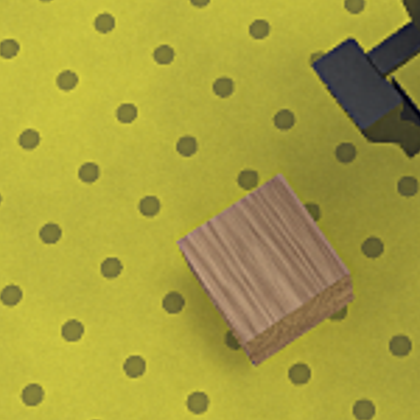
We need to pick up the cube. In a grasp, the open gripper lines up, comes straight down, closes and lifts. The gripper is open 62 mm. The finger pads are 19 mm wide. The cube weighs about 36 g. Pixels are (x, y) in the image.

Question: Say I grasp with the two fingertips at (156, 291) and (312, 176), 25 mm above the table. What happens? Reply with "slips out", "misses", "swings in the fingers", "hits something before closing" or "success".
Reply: success
